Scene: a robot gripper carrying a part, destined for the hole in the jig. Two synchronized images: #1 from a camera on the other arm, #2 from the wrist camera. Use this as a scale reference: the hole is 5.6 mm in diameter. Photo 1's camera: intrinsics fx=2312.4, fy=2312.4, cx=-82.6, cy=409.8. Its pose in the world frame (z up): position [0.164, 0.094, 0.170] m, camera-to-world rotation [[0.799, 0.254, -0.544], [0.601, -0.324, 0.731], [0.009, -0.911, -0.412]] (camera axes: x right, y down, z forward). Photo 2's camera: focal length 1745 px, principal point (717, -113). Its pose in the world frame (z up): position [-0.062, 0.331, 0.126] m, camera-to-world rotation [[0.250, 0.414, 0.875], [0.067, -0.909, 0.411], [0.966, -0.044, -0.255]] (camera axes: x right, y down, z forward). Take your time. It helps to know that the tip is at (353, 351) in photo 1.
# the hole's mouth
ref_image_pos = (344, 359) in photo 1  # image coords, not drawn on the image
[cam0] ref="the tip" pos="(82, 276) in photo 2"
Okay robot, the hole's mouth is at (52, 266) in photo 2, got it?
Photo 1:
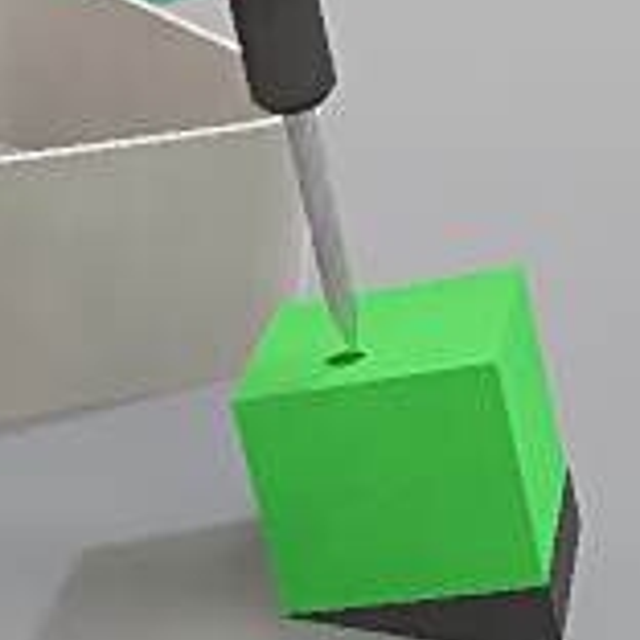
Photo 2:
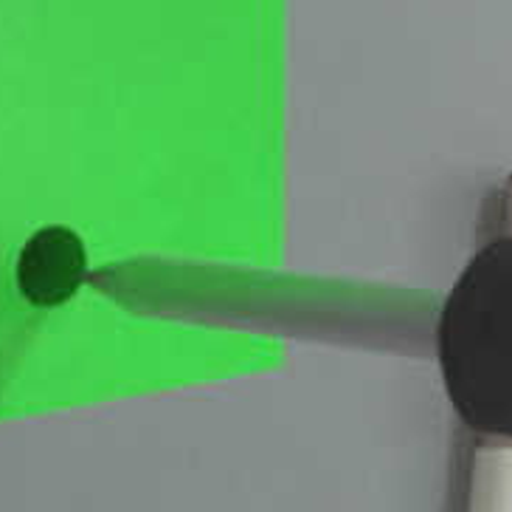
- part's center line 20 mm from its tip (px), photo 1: (321, 210)
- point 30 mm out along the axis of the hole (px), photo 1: (292, 144)
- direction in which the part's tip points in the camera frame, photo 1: [0.27, 0.89, 0.36]
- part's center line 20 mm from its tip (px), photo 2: (297, 305)
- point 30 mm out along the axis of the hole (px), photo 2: (380, 288)
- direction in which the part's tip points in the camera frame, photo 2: [-0.85, 0.03, 0.52]
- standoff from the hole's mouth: 1.1 mm
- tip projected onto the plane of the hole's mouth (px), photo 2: (72, 275)
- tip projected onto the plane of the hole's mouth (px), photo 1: (355, 359)
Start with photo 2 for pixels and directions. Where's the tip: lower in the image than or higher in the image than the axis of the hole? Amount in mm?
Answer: 0.5 mm lower
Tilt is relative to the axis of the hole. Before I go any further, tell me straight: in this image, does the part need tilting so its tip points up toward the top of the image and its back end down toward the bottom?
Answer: No
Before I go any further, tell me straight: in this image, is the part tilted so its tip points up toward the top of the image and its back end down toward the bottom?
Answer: Yes
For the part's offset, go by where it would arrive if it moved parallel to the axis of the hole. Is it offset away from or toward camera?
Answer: Away
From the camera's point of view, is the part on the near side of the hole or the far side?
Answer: The far side.
